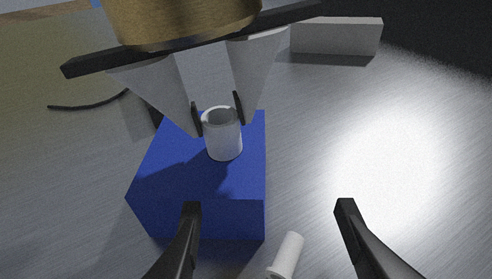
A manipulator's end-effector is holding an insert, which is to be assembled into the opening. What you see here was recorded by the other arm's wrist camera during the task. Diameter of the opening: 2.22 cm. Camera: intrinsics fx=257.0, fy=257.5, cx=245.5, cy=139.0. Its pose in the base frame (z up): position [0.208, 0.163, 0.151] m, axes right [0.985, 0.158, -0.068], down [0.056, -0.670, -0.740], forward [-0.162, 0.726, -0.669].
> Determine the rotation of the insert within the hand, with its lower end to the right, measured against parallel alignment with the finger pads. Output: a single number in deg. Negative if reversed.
-5
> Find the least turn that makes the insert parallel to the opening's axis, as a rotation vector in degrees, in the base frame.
[0, 0, 0]
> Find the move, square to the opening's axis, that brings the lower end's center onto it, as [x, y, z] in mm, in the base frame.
[-0.2, -0.3, 0.0]
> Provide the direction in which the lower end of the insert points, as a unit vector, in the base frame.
[0.00, 0.00, -1.00]
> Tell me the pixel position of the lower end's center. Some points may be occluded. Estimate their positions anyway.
[225, 148]
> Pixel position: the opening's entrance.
[224, 148]
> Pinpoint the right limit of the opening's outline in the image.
[242, 145]
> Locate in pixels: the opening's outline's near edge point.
[226, 161]
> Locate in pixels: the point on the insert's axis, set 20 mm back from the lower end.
[220, 122]
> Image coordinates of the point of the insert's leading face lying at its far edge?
[223, 137]
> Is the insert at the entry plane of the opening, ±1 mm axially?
Yes
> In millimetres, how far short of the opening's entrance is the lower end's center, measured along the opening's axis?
0.2 mm
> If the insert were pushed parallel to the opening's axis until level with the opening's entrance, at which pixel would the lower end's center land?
[225, 148]
